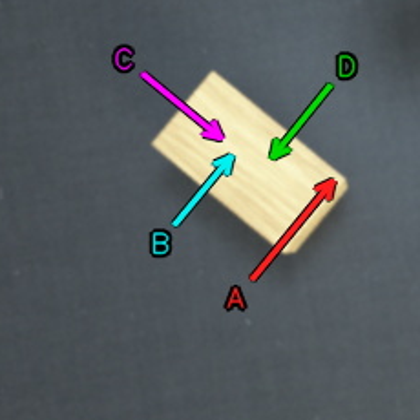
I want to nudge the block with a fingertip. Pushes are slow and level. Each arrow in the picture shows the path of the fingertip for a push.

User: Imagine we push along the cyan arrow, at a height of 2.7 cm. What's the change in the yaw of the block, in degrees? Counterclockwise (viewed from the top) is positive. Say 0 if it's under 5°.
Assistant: -36
